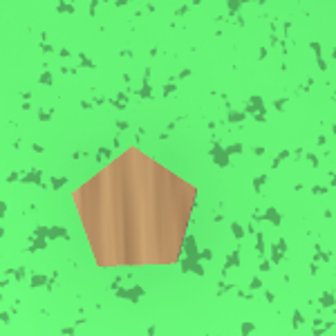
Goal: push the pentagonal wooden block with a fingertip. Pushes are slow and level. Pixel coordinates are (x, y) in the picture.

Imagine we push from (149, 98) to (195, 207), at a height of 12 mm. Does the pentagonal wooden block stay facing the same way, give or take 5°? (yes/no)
no
